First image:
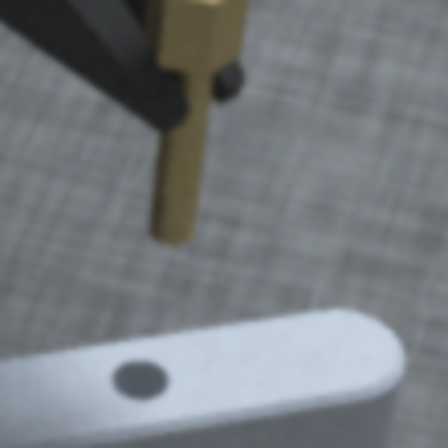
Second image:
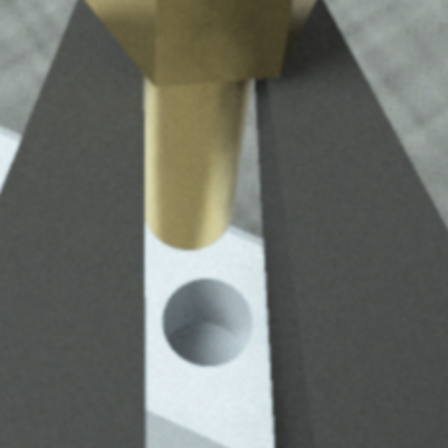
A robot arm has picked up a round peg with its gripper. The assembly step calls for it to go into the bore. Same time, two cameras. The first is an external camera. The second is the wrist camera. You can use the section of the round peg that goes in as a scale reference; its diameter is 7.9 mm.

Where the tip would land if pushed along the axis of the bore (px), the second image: (179, 320)
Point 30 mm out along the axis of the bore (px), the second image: (220, 219)
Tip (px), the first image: (171, 233)
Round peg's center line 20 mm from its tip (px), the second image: (195, 116)
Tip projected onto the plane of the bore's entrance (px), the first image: (154, 373)
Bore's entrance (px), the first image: (140, 380)
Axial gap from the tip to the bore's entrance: 31.4 mm
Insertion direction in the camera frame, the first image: [-0.15, 0.83, 0.53]
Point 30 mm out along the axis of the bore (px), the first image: (156, 246)
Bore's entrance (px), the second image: (207, 321)
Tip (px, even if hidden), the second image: (187, 211)
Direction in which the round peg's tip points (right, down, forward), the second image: [0.00, 0.50, 0.86]
